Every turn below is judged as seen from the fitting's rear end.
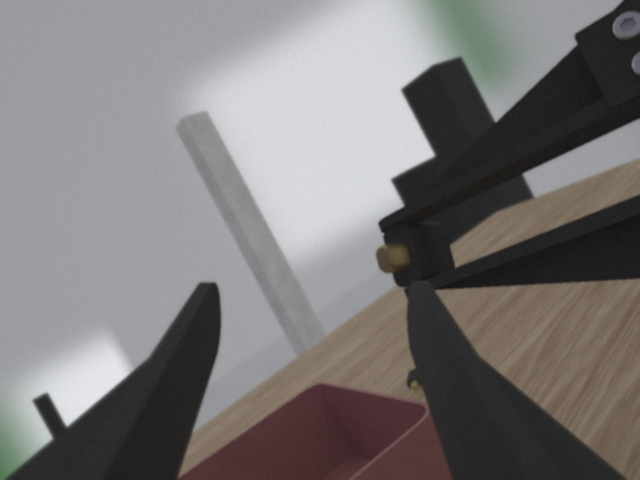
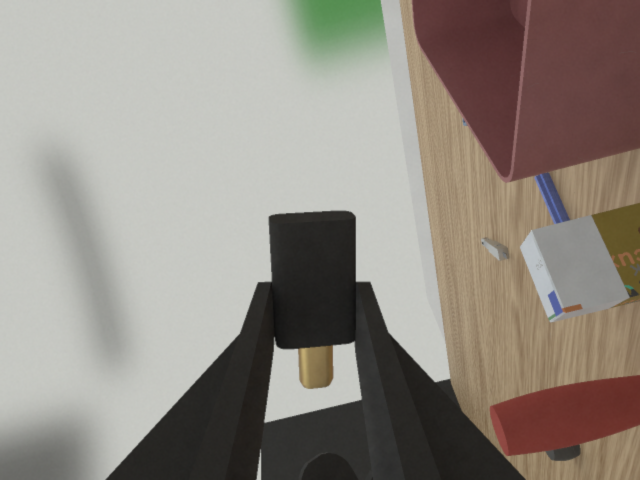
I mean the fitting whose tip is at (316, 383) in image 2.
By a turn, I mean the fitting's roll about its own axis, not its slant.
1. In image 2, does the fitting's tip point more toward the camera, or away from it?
Away

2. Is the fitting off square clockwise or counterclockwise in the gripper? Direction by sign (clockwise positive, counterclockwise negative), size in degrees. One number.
-8
